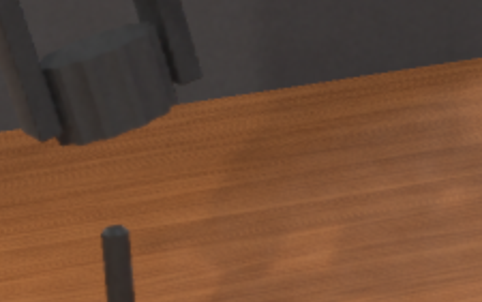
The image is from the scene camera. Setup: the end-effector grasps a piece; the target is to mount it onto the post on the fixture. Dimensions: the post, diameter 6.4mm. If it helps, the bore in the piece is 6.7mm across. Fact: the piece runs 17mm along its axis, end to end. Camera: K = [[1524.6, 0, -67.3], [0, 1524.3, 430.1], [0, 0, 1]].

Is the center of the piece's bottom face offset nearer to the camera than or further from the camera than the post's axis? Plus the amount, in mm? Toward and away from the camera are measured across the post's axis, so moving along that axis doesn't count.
Further, 2.0 mm

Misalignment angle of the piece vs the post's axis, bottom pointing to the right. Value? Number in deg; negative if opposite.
12.6

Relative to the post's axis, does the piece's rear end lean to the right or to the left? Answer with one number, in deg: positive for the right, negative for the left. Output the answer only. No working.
-12.6

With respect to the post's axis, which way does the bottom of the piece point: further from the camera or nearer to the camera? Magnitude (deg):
Further, 3.2°

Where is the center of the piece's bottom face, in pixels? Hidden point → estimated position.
(117, 121)

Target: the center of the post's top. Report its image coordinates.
(114, 227)

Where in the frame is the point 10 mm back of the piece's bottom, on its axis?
(103, 78)

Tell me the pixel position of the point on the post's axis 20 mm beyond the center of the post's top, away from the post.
(106, 138)

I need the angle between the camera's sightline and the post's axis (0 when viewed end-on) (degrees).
76.6°

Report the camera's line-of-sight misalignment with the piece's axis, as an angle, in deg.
77.5°

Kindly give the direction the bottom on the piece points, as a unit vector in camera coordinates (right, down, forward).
[0.34, 0.87, 0.36]

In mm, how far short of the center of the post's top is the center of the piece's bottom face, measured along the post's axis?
23.2 mm

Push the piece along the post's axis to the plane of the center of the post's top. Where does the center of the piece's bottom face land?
(125, 223)
